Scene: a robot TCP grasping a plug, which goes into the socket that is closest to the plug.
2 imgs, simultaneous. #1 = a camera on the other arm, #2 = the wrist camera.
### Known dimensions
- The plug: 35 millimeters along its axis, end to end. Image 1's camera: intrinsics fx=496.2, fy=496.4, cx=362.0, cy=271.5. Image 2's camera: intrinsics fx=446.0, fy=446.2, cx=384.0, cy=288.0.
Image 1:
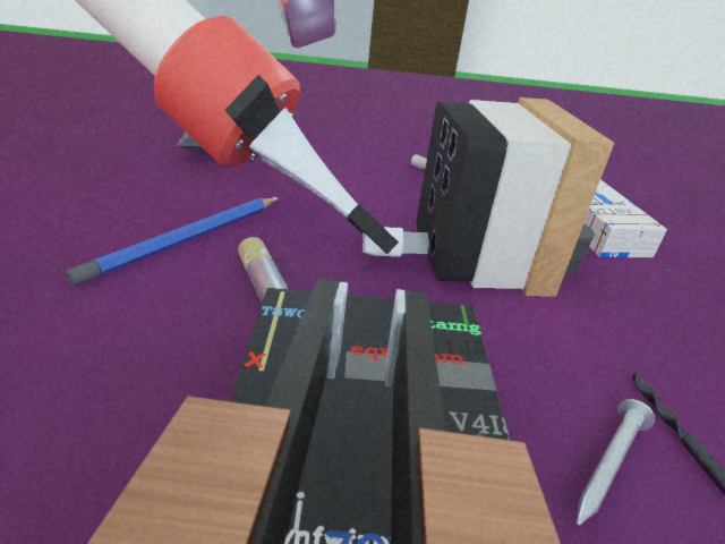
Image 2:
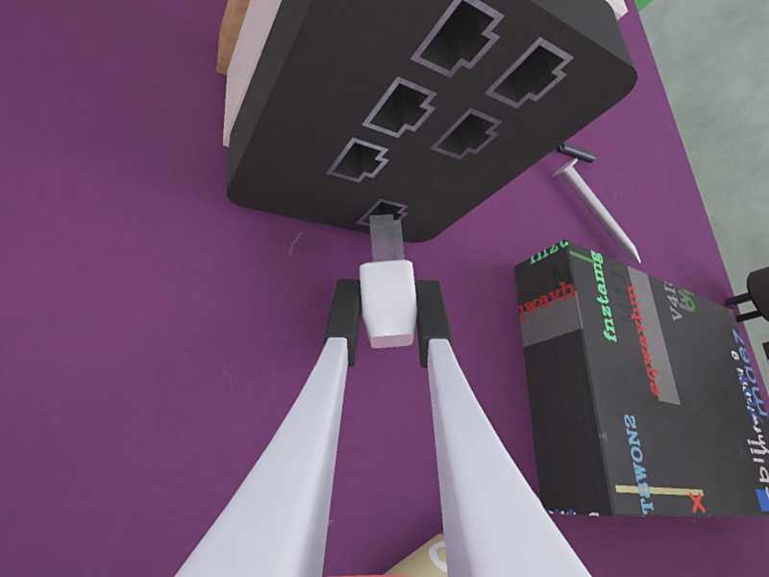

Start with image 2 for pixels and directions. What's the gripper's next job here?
Twist the plug 31.6 degrees clockwise, as seen from its rear end. Then guide it straight in.
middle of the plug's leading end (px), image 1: (426, 243)
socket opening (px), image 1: (432, 243)
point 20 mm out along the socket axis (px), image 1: (397, 242)
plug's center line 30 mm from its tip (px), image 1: (373, 241)
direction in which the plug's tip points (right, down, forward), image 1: [0.99, 0.02, 0.13]
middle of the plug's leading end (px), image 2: (381, 224)
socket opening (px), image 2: (381, 214)
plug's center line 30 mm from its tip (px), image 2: (390, 323)
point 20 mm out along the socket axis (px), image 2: (387, 277)
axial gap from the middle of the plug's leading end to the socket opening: 3.4 mm
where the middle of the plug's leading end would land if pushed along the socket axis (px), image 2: (380, 214)
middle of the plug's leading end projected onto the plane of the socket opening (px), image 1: (432, 243)

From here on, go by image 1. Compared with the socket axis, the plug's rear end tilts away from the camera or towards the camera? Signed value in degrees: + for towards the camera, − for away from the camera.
0.0
